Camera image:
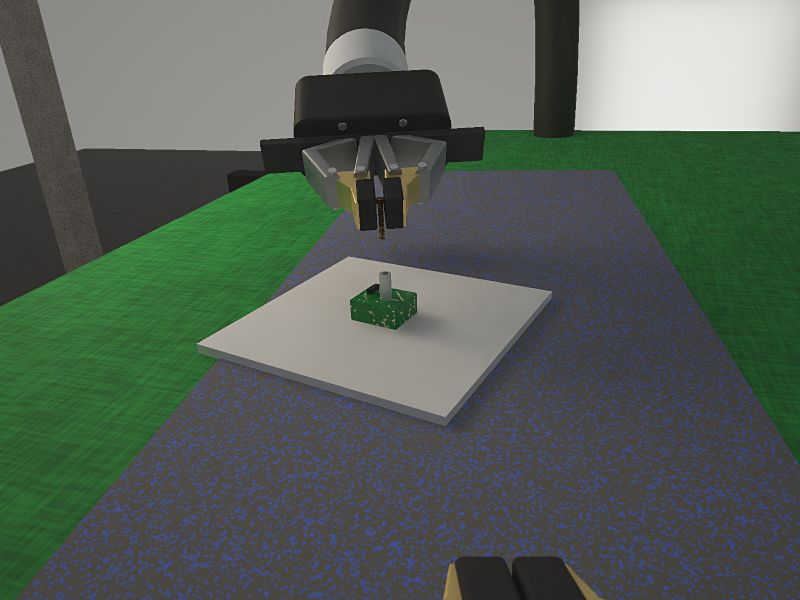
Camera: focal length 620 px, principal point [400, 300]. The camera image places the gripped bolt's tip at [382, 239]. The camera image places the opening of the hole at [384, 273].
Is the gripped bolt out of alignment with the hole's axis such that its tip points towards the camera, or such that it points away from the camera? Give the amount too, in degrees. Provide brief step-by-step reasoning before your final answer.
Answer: Tip at [382, 239]
20 mm back along its center line: [380, 202]
If it were straight, that would be at [380, 202]
The difference has a component of 0.0 px towards the camera
At about 0.52 px/mm, that's 0.0 / 0.52 = 0.0 mm
Its upper end leans asin(0.0 / 20) = 0° that way
=> 0°

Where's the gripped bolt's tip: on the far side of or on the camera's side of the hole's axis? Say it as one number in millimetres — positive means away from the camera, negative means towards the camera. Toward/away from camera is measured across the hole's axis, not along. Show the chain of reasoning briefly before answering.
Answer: Tip at [382, 239], hole at [384, 273]
Gap along the axis ≈ 19.3 mm
Pushed straight in, it lands at [384, 273]
Its miss has a component of 0.4 px away from the camera
Scale that way ≈ 0.69 px/mm
Offset = 0.4 / 0.69 = 0.6 mm
=> 0.6
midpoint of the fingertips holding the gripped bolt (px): [381, 214]
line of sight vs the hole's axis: 68°
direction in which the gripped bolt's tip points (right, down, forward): [0.04, 0.91, 0.42]
